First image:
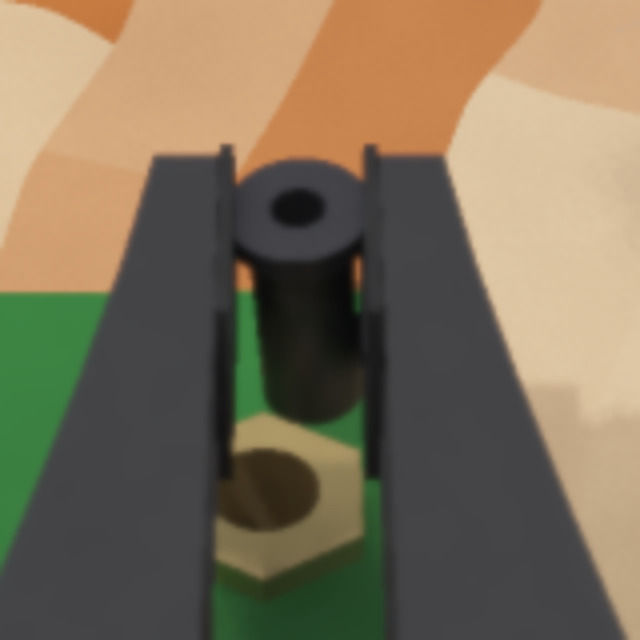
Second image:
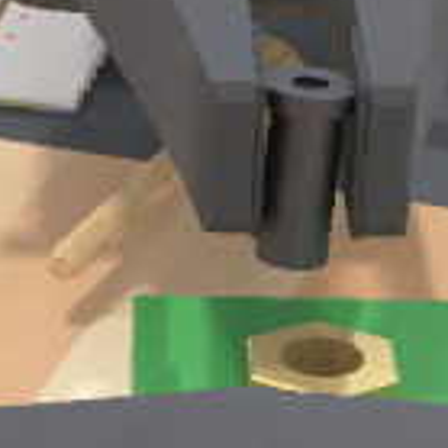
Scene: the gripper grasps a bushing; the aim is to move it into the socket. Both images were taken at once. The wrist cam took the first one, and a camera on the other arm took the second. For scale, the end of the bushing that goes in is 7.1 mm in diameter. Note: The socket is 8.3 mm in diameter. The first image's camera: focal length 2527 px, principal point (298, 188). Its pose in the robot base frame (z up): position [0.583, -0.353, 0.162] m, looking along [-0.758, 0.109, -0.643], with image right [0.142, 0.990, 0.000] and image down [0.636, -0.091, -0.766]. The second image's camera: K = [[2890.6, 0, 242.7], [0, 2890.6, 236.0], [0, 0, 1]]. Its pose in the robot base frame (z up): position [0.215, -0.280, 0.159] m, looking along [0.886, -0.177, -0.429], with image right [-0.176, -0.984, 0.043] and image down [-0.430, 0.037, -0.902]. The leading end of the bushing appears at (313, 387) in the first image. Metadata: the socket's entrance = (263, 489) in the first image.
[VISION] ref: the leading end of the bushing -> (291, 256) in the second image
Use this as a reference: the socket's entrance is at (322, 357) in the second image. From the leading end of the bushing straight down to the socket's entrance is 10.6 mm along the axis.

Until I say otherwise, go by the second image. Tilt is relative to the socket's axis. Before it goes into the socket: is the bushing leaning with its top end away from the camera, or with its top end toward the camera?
away
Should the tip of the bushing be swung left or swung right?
It should be swung right.
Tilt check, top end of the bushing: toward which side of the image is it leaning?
Right
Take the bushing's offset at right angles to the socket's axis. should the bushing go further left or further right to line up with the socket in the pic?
further right
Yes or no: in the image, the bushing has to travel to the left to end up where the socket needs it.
No
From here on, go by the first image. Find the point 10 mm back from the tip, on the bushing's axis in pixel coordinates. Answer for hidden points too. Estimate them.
(304, 288)
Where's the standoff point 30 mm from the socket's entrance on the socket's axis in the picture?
(259, 170)
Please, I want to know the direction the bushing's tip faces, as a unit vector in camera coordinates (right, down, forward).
[0.06, 0.72, 0.69]
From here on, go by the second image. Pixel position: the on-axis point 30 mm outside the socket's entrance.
(339, 71)
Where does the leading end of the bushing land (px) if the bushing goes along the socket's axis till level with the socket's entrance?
(285, 354)
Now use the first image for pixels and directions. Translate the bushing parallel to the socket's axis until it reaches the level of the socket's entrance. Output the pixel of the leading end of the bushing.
(312, 491)
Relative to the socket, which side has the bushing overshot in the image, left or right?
Right
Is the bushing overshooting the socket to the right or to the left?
right
